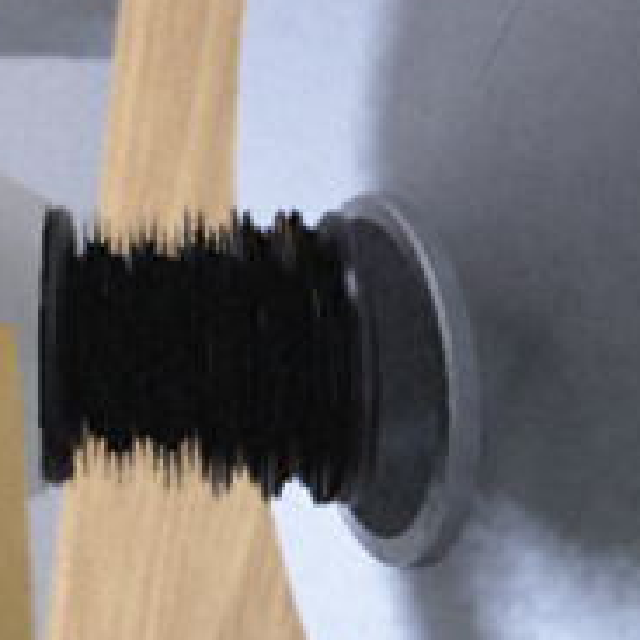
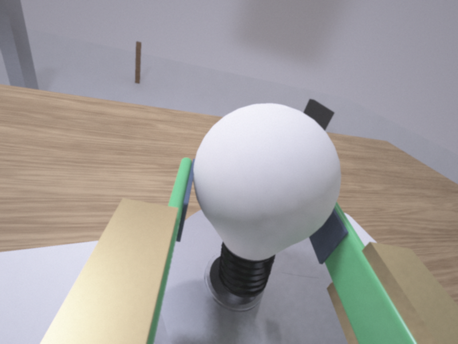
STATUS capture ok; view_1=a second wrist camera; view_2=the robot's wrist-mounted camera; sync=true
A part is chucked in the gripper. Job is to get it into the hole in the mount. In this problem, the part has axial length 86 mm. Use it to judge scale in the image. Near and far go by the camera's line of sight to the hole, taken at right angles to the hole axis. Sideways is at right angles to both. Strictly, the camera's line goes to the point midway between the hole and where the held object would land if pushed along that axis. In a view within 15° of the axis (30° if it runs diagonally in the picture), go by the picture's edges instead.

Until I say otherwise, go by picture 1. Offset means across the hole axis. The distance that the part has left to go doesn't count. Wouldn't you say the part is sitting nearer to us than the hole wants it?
Yes
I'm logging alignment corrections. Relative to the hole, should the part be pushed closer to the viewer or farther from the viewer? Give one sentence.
It should be pushed farther from the viewer.
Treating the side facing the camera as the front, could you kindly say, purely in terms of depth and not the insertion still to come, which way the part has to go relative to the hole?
Toward the back
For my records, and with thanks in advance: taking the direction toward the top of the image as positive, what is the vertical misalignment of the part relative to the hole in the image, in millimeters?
+1.5 mm
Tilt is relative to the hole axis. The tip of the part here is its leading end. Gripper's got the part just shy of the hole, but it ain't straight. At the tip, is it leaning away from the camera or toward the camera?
Toward
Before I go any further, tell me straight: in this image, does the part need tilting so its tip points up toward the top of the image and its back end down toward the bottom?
Yes
